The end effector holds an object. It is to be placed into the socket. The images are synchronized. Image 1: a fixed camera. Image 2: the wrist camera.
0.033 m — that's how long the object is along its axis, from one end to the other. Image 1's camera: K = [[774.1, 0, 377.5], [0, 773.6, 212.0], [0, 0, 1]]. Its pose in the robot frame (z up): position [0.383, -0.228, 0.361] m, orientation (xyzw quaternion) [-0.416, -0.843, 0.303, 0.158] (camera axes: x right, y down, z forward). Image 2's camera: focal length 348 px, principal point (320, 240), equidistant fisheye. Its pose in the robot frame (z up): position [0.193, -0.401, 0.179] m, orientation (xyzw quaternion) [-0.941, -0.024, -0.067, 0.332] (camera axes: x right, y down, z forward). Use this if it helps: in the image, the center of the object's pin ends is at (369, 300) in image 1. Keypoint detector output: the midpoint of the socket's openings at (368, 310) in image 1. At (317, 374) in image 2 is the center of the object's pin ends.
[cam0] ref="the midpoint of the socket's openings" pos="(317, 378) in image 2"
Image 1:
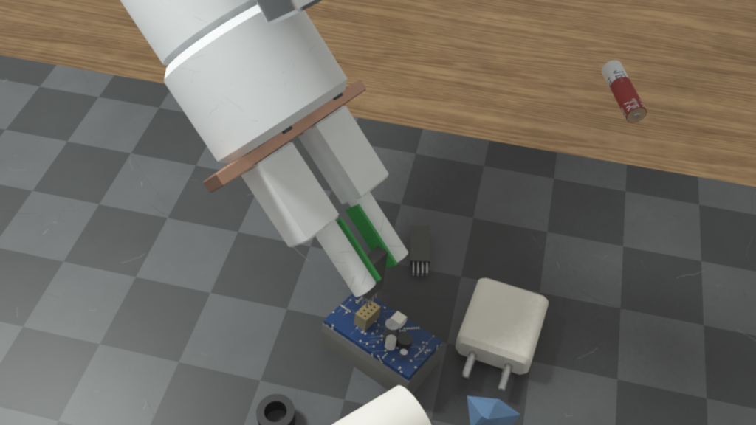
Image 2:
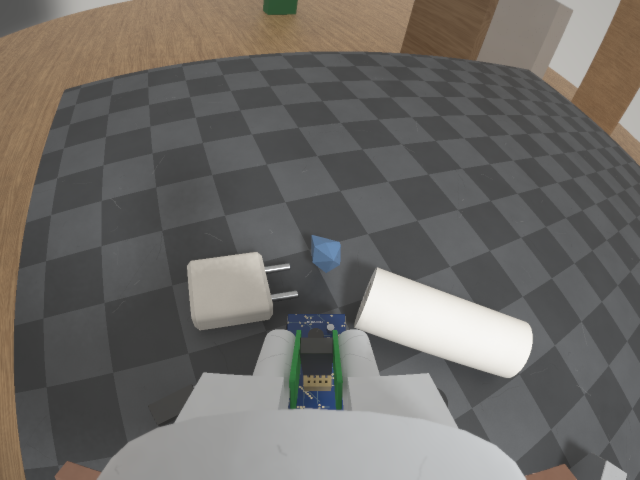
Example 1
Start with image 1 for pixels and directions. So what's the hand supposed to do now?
It's lined up and straight, so guide it straight in.
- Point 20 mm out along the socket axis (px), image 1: (371, 284)
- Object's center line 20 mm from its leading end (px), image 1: (373, 273)
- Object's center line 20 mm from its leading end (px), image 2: (316, 358)
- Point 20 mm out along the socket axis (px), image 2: (317, 364)
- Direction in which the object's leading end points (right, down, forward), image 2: [0.00, 0.63, 0.78]
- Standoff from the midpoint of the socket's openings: 8 mm
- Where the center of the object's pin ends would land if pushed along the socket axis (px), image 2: (317, 378)
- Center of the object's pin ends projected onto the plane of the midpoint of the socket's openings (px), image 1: (367, 310)
